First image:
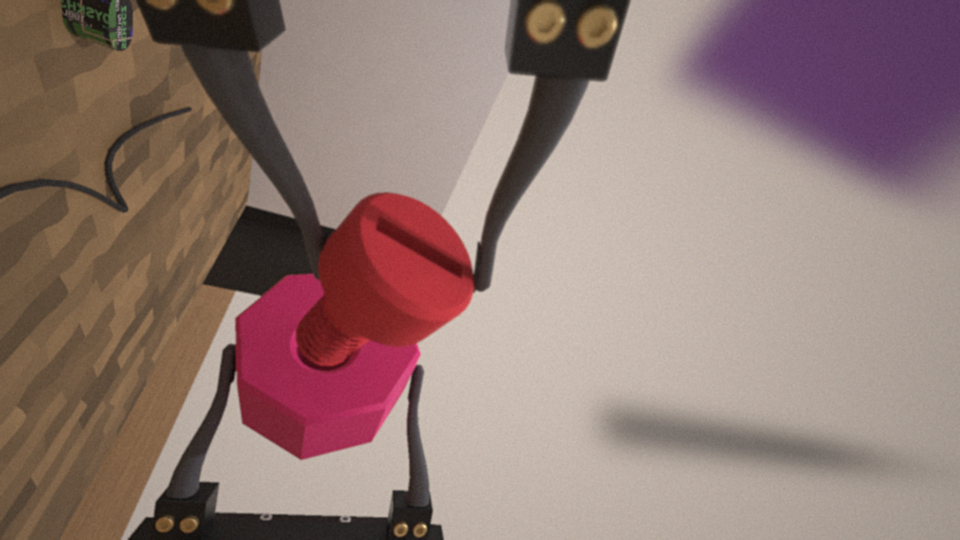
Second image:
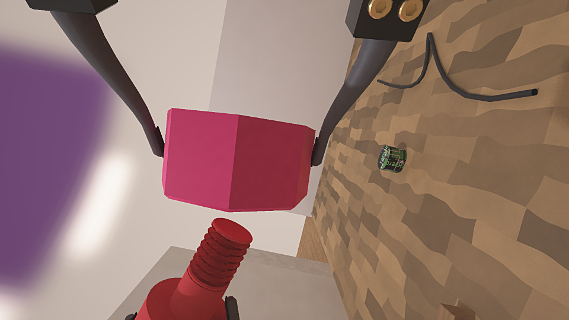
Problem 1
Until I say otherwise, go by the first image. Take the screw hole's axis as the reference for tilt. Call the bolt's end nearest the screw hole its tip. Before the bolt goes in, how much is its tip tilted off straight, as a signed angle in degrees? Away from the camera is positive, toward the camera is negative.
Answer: +5.4°
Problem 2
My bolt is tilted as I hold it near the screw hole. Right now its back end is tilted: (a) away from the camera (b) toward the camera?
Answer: b
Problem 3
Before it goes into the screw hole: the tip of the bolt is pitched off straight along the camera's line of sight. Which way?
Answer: Away from the lens
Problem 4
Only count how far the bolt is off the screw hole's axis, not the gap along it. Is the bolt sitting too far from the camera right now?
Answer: No
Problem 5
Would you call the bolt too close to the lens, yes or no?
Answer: Yes
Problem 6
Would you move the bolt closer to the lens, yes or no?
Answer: No
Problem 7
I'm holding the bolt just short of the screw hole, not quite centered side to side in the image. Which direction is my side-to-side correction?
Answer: Rightward.
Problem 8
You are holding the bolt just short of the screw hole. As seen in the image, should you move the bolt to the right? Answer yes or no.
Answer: Yes
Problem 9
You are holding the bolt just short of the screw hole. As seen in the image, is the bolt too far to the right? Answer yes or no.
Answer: No
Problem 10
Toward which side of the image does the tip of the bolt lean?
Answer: Left
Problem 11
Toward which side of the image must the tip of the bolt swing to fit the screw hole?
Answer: Right
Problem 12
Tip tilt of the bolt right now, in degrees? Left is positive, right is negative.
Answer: +20.9°
